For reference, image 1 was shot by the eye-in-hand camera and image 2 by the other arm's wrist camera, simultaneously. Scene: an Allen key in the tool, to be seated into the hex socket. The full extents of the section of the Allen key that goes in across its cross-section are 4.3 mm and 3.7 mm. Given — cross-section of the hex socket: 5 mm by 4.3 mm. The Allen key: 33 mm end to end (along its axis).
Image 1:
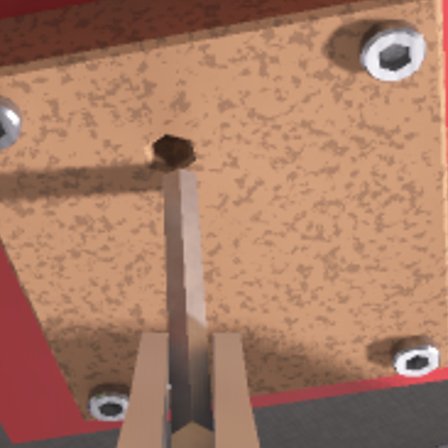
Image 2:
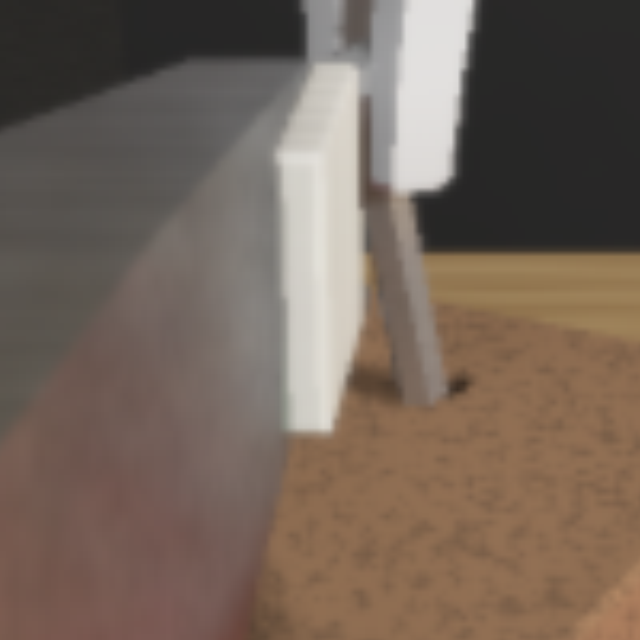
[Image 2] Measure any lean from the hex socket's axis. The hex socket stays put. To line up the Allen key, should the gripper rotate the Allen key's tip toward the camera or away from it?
Rotate the tip 7° toward the camera.
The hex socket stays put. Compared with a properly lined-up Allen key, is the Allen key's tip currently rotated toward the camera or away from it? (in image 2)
The tip is rotated 7° away from the camera.
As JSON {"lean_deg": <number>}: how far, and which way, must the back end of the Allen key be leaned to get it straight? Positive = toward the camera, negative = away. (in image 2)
{"lean_deg": -7}
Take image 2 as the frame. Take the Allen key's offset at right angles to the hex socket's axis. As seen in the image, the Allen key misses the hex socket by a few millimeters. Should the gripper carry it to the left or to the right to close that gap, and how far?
To the right, 2 mm
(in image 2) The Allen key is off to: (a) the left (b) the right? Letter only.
a
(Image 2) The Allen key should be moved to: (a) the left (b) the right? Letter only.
b
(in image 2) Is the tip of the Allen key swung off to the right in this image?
Yes.
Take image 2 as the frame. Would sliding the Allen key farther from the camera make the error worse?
No
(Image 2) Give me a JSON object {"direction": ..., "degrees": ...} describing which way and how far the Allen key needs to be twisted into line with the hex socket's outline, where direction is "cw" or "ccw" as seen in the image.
{"direction": "ccw", "degrees": 11}
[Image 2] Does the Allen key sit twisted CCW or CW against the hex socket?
It sits twisted 11° CW.
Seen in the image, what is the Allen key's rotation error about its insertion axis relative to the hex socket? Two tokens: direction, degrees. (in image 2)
clockwise 11
